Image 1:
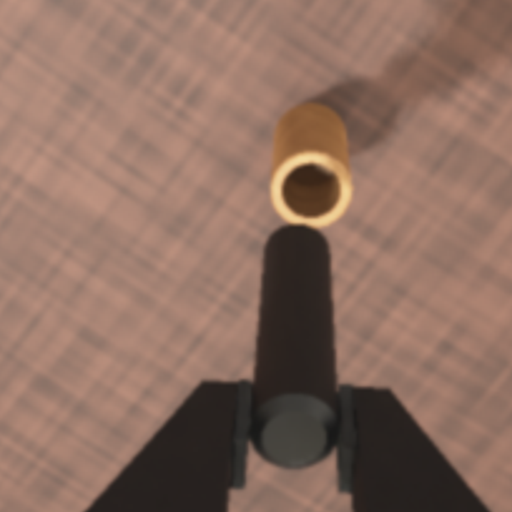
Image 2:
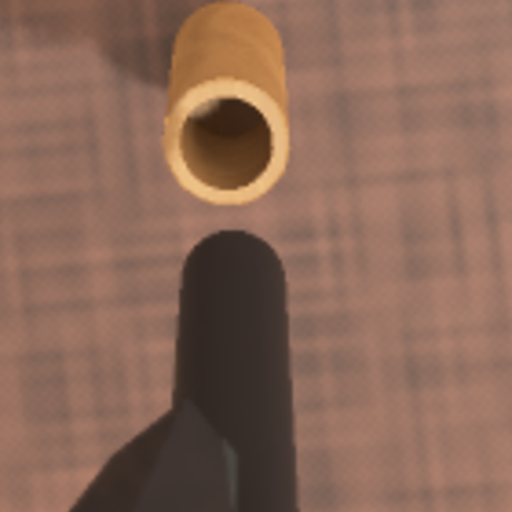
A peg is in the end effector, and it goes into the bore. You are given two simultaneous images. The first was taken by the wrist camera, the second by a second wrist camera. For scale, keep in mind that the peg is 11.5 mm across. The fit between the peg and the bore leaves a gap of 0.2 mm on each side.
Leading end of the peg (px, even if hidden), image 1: x=297, y=250
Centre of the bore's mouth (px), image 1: x=311, y=190
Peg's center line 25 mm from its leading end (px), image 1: x=296, y=308
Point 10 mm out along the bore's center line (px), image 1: x=311, y=207
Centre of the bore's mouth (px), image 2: x=226, y=143
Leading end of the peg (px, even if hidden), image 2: x=233, y=276
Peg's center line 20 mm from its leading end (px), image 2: x=232, y=357
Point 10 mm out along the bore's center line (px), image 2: x=225, y=171
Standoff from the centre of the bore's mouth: 34.9 mm
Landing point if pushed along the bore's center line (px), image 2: x=234, y=164
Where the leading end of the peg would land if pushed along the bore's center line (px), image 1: x=297, y=185
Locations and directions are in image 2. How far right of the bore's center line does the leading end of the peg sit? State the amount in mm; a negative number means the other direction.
+1.1
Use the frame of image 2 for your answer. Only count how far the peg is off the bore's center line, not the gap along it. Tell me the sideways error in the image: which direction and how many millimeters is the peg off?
Right, 1.1 mm
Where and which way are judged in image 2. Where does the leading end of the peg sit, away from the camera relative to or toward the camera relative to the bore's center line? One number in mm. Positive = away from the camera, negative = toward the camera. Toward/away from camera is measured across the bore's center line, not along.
+2.7
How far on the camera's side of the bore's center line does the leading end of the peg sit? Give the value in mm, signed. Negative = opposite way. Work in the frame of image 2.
-2.7
